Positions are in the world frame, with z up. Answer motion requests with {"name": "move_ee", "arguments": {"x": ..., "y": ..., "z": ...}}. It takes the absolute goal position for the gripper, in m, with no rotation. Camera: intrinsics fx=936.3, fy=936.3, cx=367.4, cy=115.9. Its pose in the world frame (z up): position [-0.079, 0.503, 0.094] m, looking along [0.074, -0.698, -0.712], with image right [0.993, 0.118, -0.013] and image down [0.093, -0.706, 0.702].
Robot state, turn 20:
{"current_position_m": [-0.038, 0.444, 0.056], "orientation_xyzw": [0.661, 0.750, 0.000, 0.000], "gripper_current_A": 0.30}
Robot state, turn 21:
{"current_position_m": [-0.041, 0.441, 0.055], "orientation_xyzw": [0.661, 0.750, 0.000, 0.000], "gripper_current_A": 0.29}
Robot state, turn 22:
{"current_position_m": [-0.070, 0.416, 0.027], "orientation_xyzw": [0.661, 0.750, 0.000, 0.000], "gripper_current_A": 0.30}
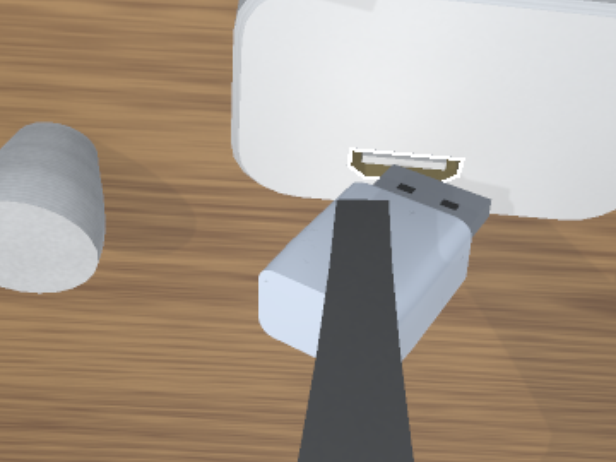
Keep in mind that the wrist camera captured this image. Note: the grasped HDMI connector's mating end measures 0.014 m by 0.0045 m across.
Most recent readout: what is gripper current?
0.30 A

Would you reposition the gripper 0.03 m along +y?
{"name": "move_ee", "arguments": {"x": -0.070, "y": 0.446, "z": 0.027}}

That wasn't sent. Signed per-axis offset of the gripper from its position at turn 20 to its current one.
[-0.032, -0.028, -0.029]
